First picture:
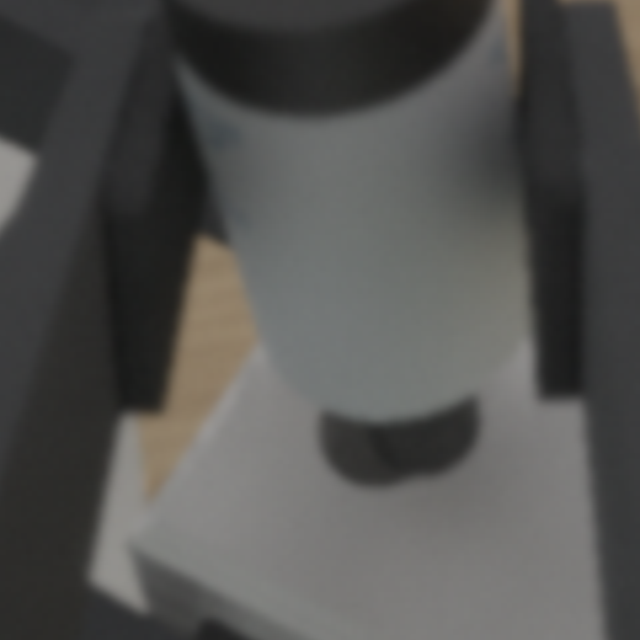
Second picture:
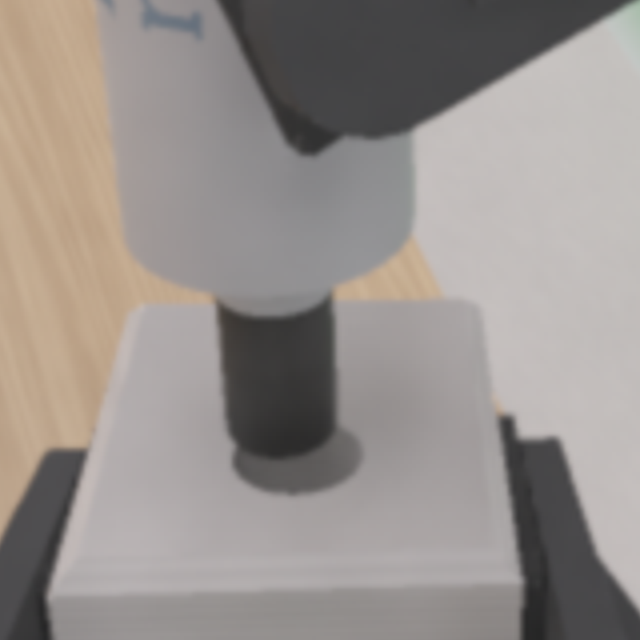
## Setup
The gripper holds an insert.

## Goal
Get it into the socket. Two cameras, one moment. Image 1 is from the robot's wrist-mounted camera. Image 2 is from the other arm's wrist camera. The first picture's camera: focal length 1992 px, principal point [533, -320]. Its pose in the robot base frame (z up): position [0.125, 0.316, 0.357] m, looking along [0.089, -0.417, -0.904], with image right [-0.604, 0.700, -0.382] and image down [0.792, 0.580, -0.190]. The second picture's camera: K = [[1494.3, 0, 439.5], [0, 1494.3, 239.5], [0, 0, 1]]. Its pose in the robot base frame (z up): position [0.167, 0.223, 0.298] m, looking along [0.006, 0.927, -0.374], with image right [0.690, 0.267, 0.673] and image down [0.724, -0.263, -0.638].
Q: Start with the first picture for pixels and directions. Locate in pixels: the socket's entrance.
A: [380, 427]

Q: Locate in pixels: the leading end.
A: [426, 427]

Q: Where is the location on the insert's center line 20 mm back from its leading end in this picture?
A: [376, 193]

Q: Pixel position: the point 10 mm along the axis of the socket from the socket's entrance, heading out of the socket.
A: [367, 323]

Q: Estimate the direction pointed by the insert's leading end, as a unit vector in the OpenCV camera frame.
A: [0.08, 0.78, 0.62]

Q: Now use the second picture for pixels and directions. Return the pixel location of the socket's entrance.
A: [297, 455]

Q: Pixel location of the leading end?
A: [282, 425]

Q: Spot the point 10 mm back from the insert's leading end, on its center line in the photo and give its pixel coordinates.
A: [272, 262]

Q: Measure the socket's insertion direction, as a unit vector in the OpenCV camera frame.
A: [0.00, 0.90, 0.44]

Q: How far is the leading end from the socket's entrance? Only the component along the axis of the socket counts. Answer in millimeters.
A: 0 mm

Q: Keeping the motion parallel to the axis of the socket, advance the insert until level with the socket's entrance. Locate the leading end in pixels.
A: [282, 431]

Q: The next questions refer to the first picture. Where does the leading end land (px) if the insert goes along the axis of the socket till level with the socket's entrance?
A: [426, 431]

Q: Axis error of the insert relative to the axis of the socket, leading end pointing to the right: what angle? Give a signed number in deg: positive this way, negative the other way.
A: 3.5

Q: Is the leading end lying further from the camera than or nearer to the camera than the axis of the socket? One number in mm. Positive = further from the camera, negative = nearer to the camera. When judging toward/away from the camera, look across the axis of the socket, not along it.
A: -1

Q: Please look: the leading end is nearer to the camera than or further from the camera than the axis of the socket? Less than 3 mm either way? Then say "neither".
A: neither

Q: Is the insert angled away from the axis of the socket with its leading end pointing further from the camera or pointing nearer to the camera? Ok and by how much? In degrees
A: 2.5 degrees nearer

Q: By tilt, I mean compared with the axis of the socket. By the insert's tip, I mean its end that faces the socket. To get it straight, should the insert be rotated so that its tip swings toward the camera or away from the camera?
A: Away from the camera

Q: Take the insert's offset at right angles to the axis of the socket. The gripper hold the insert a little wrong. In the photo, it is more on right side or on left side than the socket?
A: Right side

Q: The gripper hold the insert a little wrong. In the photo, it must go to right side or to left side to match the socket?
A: Left side

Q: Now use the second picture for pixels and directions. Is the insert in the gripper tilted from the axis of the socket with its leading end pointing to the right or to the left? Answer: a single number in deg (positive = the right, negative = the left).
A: 0.4

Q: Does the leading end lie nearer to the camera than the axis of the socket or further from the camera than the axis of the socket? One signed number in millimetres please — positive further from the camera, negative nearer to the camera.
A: 2

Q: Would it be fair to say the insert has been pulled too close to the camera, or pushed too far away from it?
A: pushed
